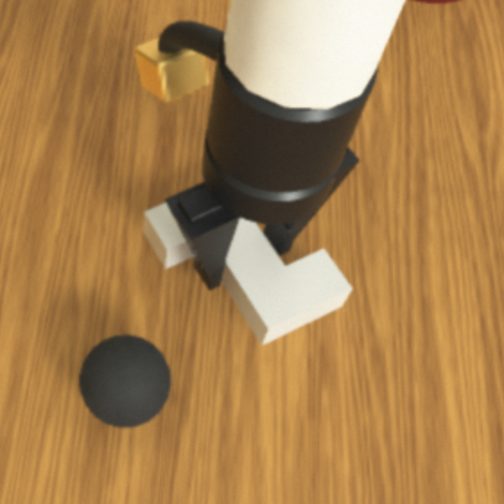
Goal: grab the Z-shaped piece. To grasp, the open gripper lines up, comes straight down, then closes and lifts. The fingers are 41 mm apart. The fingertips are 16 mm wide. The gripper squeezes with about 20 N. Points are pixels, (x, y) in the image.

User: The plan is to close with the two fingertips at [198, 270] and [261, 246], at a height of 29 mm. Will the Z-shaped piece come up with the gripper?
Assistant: No.
